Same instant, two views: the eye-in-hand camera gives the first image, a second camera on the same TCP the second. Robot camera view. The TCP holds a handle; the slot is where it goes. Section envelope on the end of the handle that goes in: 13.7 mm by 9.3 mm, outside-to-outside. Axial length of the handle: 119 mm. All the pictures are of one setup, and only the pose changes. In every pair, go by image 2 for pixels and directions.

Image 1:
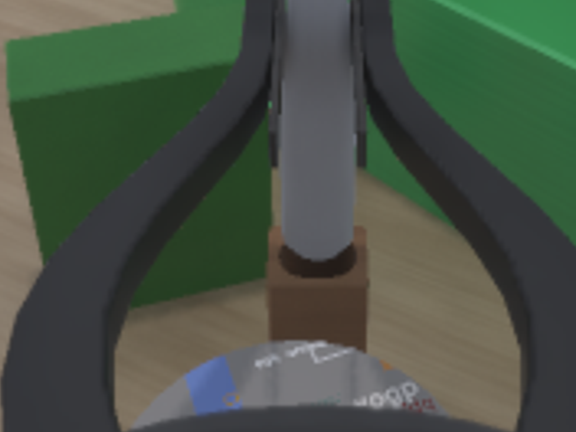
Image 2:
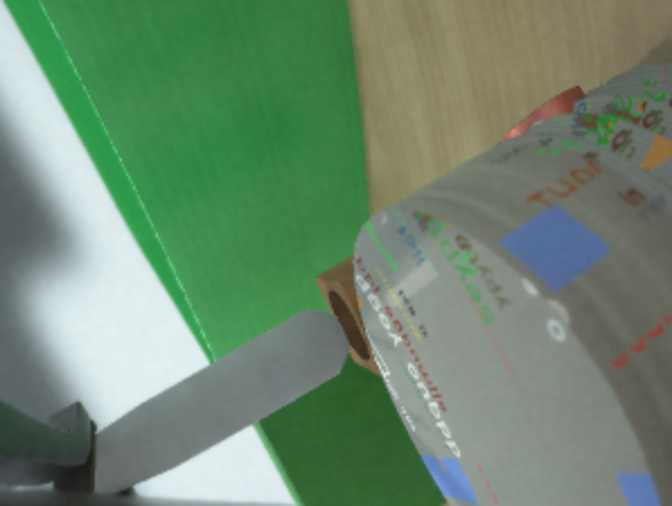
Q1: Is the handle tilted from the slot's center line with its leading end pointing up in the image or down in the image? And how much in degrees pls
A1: 0 deg

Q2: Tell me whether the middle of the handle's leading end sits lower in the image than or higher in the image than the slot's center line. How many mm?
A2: 0 mm

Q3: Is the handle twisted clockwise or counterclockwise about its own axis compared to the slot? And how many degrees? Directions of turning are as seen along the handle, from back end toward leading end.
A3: 0 deg

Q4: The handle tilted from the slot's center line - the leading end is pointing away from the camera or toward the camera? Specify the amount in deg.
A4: 0 deg

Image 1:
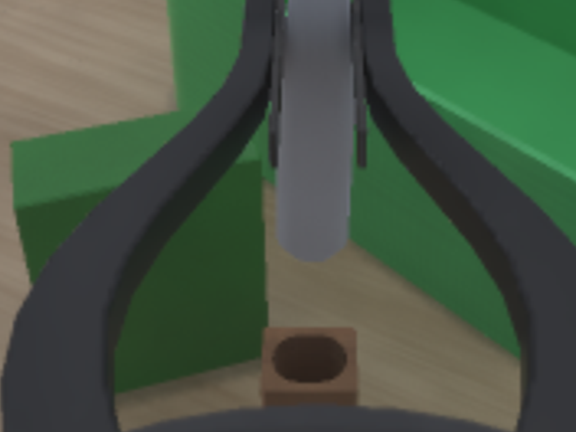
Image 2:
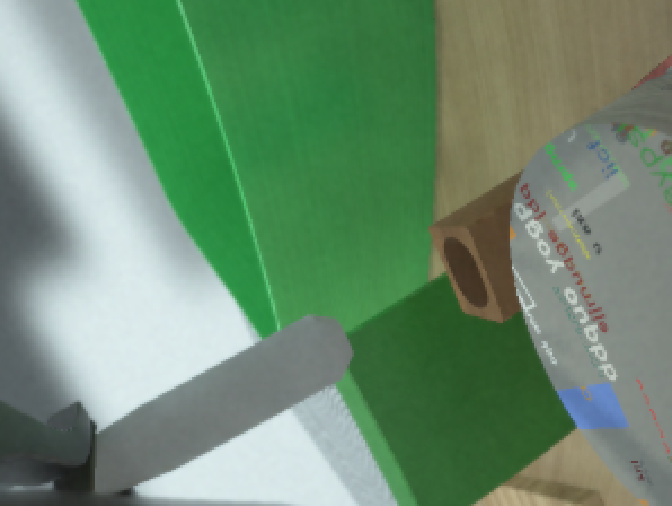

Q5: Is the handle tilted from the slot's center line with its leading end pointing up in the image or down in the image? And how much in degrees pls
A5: Down, 1 deg

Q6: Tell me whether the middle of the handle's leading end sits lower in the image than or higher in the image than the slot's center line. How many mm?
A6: Higher, 2 mm

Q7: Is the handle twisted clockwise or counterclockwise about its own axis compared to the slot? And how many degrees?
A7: 0 deg

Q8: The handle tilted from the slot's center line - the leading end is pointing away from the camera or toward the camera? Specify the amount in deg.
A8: 0 deg

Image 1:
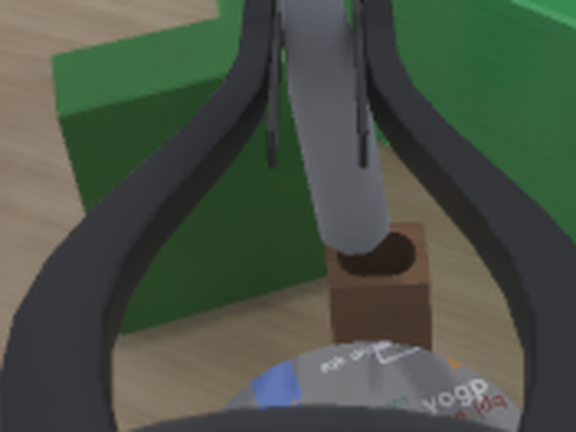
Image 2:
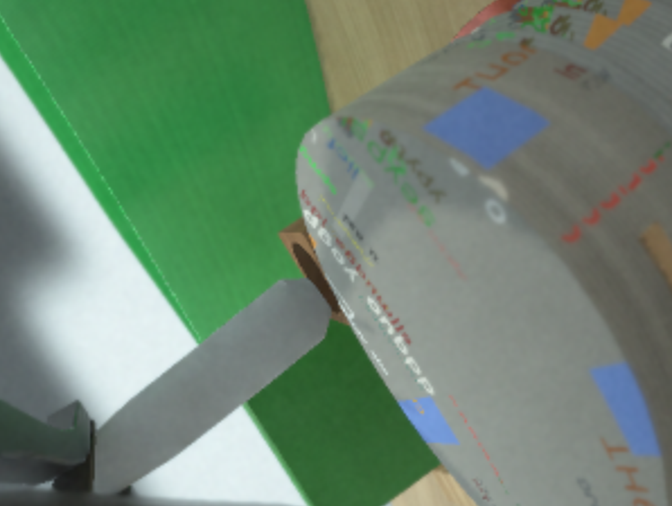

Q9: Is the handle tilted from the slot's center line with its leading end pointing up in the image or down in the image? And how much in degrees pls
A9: Up, 4 deg

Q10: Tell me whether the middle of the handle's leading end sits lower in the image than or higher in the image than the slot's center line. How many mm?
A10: Lower, 3 mm

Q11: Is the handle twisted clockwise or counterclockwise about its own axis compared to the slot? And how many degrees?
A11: Counterclockwise, 2 deg

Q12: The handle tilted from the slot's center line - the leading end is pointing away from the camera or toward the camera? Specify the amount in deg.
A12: Toward, 1 deg

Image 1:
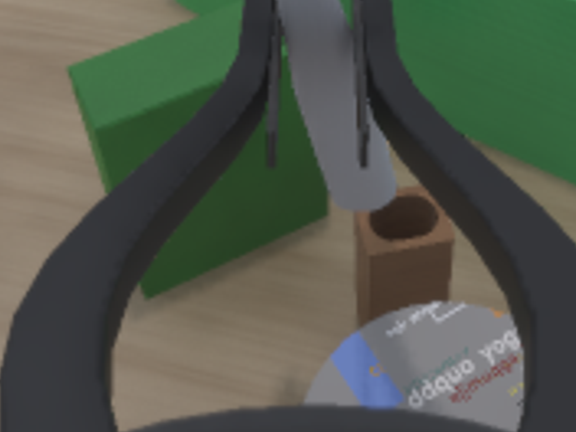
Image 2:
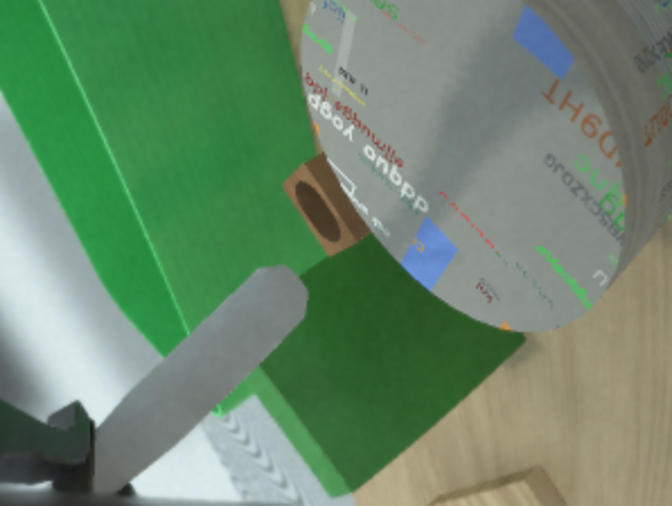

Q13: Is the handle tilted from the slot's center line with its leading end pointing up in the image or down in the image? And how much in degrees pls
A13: Up, 9 deg

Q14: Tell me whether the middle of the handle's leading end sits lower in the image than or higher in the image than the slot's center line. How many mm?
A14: Lower, 9 mm

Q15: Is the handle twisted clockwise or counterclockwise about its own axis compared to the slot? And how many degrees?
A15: Clockwise, 12 deg

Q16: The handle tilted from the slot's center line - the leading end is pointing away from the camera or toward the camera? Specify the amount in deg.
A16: Away, 2 deg

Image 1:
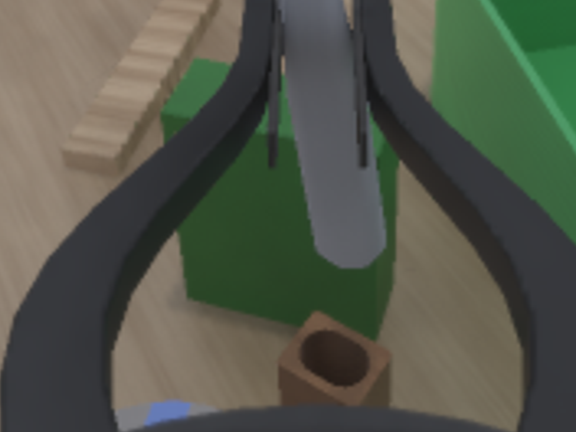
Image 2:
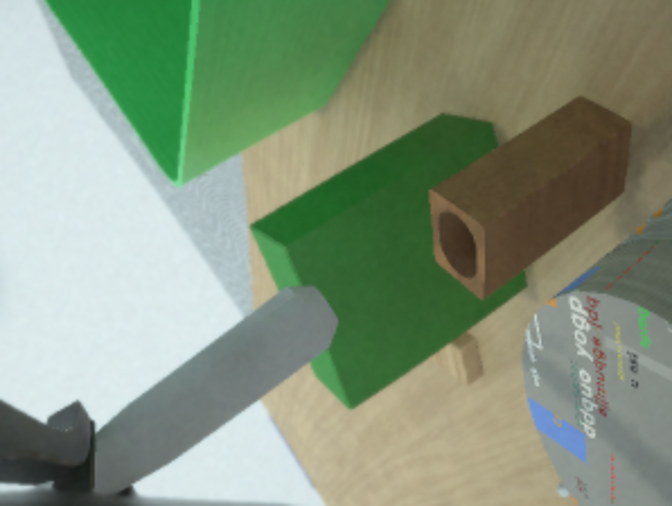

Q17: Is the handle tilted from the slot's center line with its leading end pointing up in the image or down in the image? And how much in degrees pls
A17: Up, 5 deg

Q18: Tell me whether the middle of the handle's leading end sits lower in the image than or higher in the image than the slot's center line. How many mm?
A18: Higher, 4 mm

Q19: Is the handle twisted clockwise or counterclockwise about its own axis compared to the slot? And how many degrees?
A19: Counterclockwise, 26 deg

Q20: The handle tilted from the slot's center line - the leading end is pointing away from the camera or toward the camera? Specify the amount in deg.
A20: Toward, 7 deg
